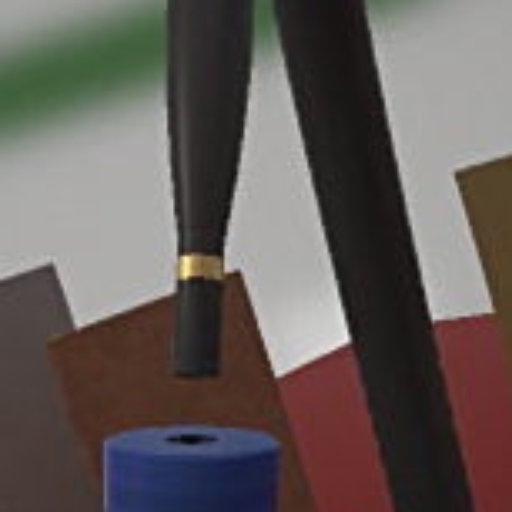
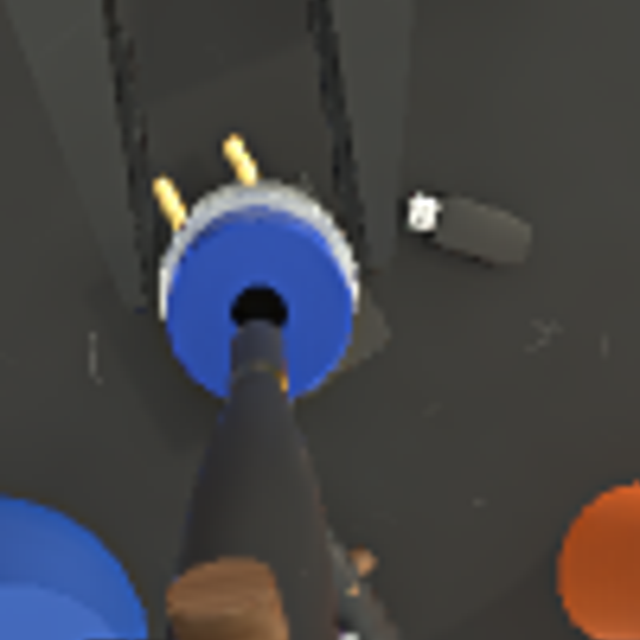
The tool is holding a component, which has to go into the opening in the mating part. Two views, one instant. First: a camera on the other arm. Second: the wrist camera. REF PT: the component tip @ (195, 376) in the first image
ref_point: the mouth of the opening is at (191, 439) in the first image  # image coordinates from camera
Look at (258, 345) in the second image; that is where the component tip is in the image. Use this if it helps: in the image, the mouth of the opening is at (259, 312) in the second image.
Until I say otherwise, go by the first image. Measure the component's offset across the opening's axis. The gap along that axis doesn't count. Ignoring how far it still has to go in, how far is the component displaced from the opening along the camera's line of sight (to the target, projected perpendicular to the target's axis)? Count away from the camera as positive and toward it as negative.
+2.1 mm

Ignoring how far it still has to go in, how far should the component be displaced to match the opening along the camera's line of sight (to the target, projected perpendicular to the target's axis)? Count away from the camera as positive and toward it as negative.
-2.1 mm

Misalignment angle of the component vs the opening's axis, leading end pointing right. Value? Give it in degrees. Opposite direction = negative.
-2

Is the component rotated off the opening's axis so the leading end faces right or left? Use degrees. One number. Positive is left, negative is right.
2

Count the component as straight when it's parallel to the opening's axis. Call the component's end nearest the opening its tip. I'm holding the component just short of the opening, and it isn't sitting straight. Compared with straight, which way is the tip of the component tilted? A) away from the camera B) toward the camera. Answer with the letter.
B

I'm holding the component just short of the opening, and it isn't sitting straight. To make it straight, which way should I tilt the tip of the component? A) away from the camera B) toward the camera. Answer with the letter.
A
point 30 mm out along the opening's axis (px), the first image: (191, 147)
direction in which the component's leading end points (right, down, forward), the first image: [-0.04, 0.99, -0.14]
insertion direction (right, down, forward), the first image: [0.00, 1.00, 0.06]
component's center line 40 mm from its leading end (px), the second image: (254, 554)
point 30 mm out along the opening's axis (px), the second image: (262, 369)
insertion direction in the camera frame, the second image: [0.01, -0.01, 1.00]
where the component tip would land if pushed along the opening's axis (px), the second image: (257, 334)
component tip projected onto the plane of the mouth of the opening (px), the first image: (195, 436)

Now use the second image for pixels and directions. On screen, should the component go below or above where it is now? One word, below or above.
above

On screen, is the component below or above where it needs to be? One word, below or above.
below
